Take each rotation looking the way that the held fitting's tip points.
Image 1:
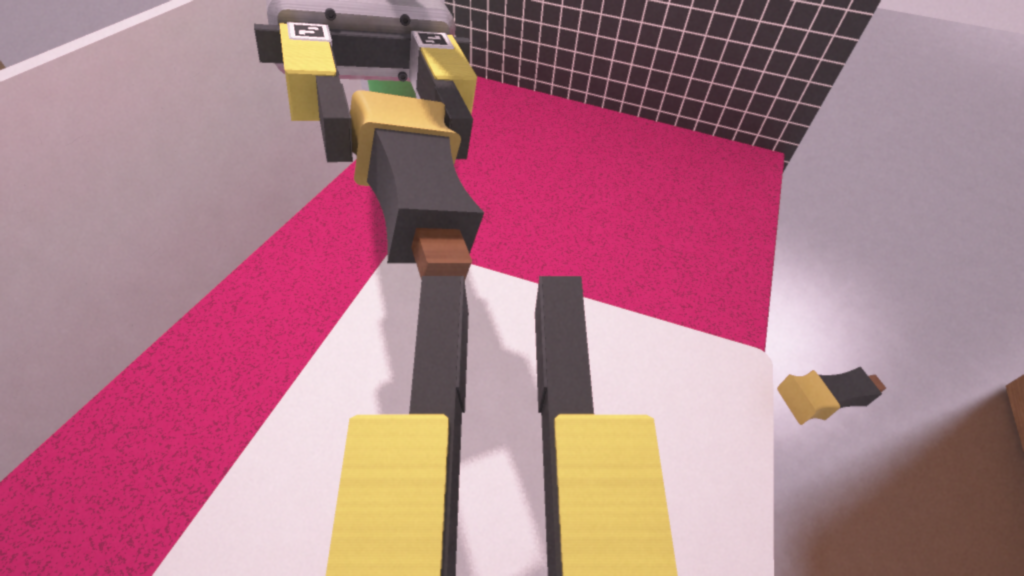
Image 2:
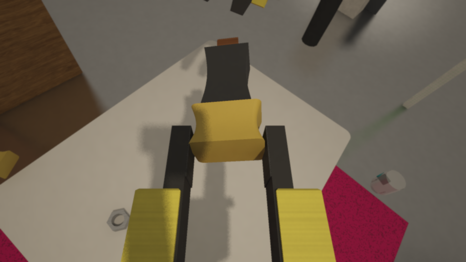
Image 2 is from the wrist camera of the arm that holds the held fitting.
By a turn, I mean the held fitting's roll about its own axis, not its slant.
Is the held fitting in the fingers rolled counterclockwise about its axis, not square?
yes
